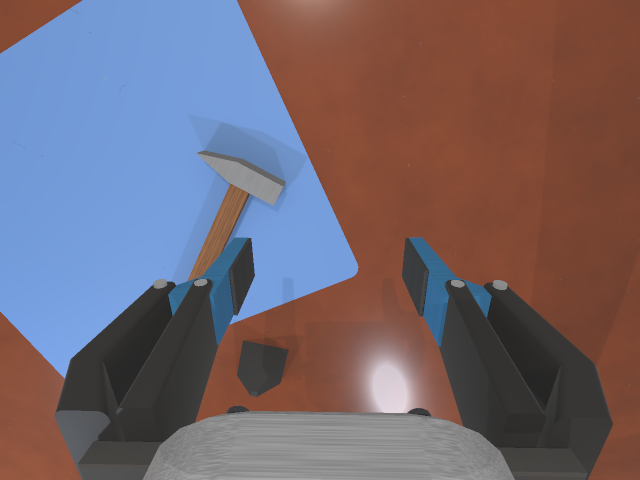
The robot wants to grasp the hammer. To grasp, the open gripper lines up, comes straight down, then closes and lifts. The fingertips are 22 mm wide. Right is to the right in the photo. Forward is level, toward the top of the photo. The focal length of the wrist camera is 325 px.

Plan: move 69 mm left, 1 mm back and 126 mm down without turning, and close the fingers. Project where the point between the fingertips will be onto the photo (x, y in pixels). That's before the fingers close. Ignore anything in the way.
(250, 197)

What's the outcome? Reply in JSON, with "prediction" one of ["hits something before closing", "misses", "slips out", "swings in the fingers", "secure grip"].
{"prediction": "misses"}

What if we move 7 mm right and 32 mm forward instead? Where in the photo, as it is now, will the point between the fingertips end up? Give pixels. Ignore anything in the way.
(342, 198)

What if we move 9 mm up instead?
(327, 265)

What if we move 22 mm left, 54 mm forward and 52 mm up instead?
(261, 171)

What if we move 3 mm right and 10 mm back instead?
(332, 273)
